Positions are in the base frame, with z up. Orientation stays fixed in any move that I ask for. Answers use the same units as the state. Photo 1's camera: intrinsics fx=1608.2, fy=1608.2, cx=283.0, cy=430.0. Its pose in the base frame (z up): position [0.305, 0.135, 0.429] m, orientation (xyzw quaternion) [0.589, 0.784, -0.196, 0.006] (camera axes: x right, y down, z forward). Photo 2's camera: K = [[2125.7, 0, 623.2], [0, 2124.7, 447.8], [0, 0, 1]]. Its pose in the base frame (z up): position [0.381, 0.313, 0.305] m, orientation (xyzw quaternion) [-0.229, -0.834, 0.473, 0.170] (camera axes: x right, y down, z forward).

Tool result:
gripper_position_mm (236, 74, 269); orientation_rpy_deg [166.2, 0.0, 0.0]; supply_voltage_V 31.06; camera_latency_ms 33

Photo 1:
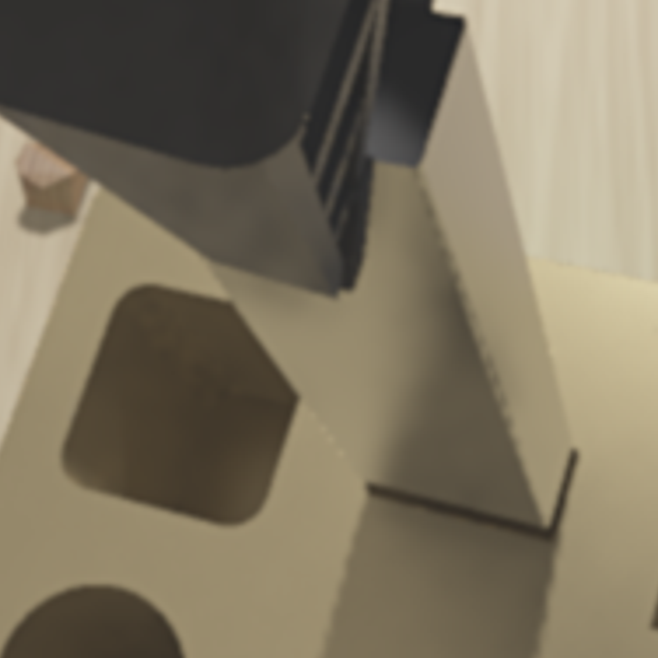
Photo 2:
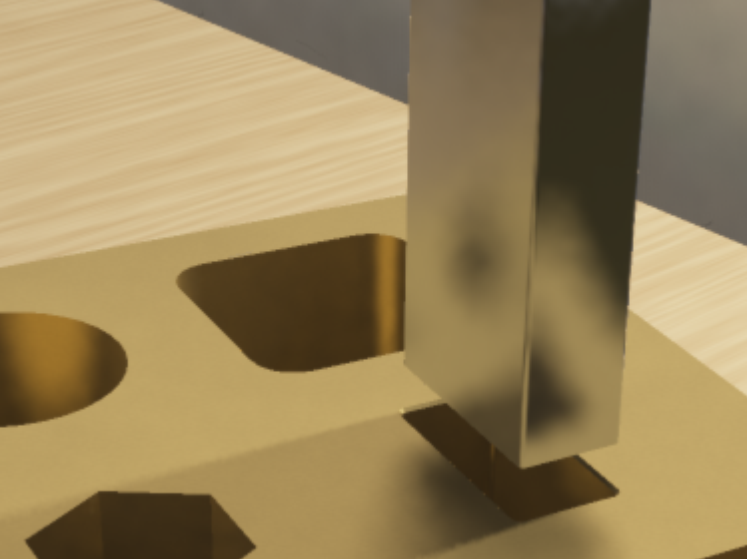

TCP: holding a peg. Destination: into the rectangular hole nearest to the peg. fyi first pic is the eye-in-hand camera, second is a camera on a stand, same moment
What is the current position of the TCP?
(236, 74, 269)
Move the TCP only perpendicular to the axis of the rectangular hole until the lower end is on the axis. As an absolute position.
(236, 74, 269)
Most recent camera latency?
33 ms
